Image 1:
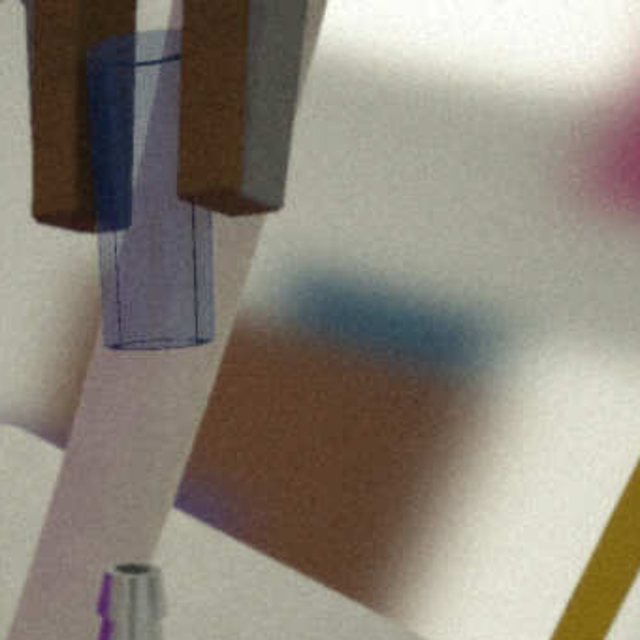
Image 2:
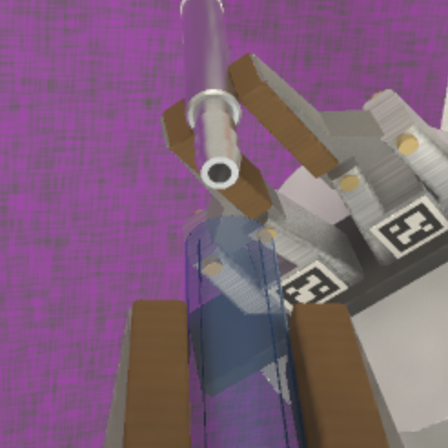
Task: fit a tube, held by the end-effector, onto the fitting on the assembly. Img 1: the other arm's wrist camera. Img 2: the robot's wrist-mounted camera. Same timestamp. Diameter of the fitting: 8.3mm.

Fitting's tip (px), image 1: (133, 569)
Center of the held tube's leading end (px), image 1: (158, 344)
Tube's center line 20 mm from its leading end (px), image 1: (150, 156)
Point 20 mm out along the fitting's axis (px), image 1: (137, 390)
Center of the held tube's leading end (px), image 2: (229, 246)
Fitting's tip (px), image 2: (219, 173)
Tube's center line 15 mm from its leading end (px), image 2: (237, 344)
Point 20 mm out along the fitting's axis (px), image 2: (228, 251)
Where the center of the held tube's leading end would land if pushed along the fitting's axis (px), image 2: (218, 148)
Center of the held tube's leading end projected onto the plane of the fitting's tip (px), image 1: (152, 559)

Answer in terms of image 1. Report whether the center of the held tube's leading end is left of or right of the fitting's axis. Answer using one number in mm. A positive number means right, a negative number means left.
+2.2

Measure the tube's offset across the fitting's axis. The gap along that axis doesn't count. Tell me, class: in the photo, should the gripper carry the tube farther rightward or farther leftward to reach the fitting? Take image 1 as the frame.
It should carry it farther leftward.

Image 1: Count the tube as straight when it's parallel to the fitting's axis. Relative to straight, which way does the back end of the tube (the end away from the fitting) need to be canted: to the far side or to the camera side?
Far side

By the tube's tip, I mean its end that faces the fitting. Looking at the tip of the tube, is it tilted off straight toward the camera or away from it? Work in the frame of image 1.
Away

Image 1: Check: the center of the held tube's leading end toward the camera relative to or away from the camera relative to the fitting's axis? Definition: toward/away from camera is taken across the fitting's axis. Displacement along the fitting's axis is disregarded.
Away

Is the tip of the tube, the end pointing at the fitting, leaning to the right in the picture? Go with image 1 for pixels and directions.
Yes

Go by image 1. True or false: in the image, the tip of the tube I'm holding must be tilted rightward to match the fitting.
False

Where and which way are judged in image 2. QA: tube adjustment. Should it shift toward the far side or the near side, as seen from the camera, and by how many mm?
Far side, 4.9 mm
